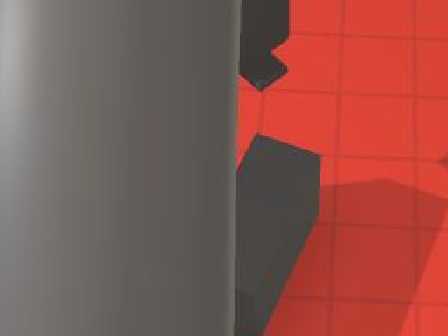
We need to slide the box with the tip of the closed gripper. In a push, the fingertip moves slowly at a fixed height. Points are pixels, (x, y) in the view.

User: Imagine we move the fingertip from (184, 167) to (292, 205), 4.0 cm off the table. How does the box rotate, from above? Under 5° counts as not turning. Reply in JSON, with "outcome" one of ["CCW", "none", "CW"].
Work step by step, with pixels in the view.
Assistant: In the view, it goes mostly right.
The center of mass is at (256, 239).
The push's line passes above the center of mass.
Pushing right, above the center of mass, turns it clockwise.
Answer: {"outcome": "CW"}
